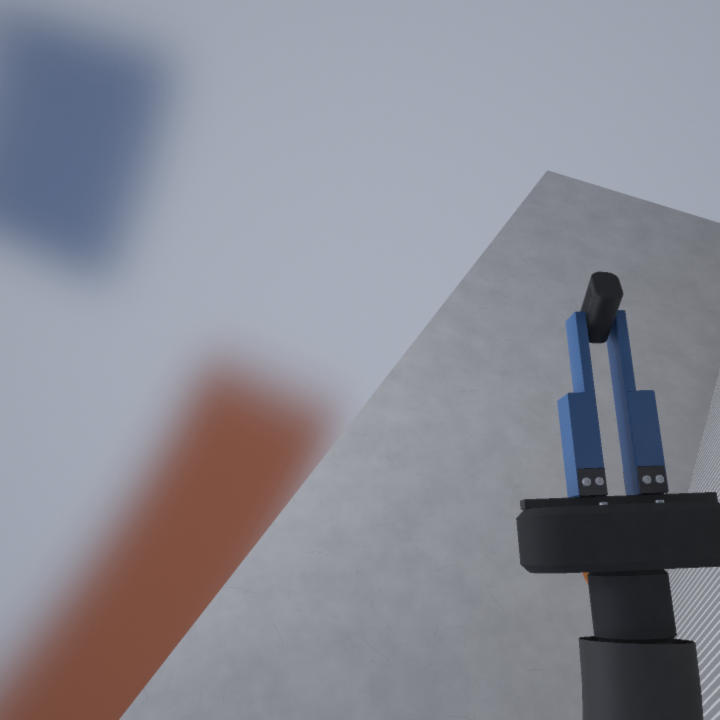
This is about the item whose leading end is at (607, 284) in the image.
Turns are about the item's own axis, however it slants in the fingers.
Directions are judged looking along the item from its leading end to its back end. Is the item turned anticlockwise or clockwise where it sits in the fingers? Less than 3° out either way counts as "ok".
Clockwise
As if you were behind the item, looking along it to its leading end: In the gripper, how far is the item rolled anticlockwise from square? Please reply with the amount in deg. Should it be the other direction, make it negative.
6.9
